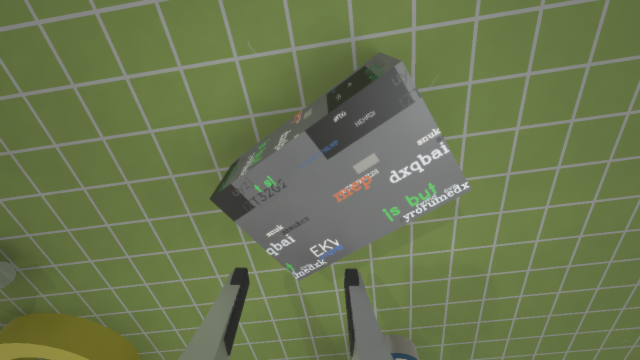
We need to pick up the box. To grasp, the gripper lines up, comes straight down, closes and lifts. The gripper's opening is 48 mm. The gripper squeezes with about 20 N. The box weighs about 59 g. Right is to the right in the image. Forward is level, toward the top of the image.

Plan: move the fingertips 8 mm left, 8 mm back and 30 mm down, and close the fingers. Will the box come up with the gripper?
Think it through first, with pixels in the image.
Open fingertips: (247, 246) and (326, 247)
Their height above the table: 13 mm
Way in: clear.
The fingers overlap it by 27 mm from their tips.
They only catch its edge, so the first finger pushes it aside.
Answer: No.
